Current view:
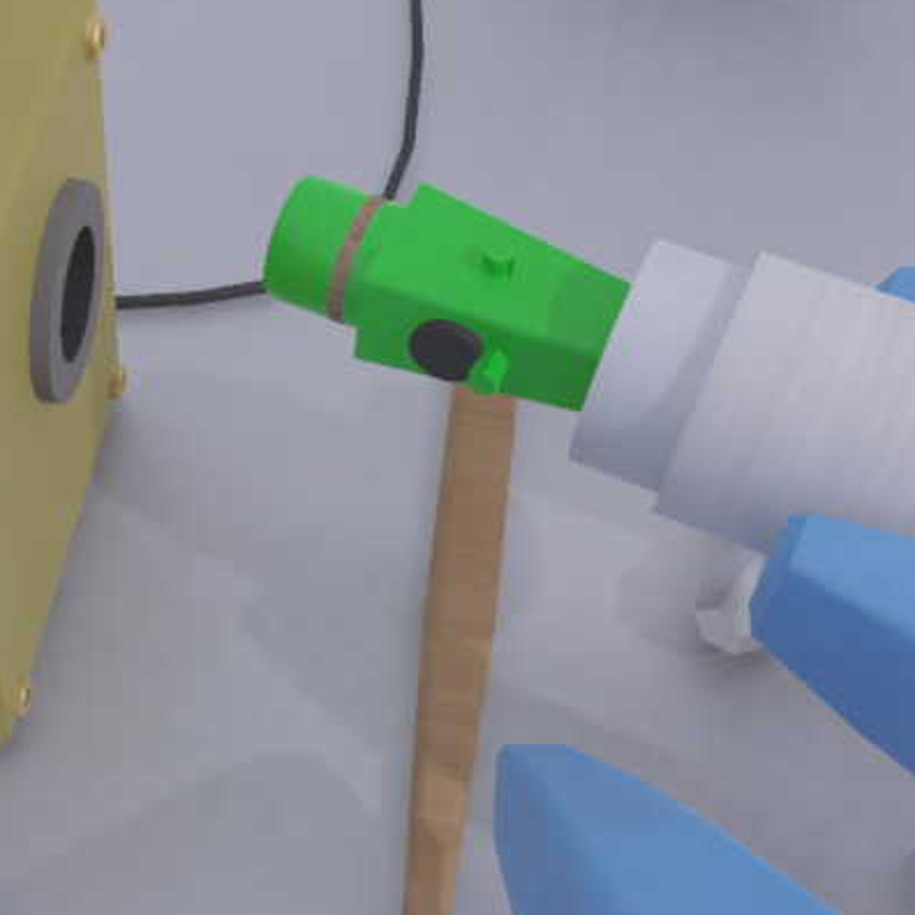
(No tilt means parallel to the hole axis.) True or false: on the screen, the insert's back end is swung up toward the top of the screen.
False
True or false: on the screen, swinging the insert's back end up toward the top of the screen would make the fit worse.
False
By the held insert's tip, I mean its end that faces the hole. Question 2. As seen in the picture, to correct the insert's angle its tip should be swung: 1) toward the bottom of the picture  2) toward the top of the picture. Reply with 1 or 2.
1
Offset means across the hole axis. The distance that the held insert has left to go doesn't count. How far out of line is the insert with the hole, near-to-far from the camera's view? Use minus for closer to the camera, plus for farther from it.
+4.1 mm
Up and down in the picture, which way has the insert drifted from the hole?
Up
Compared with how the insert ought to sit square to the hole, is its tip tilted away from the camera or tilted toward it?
Away from the camera
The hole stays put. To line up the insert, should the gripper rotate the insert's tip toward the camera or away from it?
Rotate the tip 11° toward the camera.
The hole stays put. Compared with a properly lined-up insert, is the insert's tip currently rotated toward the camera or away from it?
The tip is rotated 11° away from the camera.
